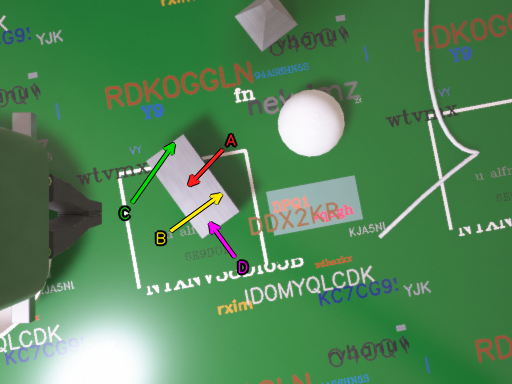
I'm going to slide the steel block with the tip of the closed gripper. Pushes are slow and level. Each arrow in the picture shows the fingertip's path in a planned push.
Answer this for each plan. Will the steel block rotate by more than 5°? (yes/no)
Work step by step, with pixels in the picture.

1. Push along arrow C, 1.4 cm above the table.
Center of mass: [195, 187]
Path: [132, 202] to [173, 144]
Looking along the push, its line passes 4.6 cm left of the center of mass.
Pushing on the left turns it clockwise.
Answer: yes
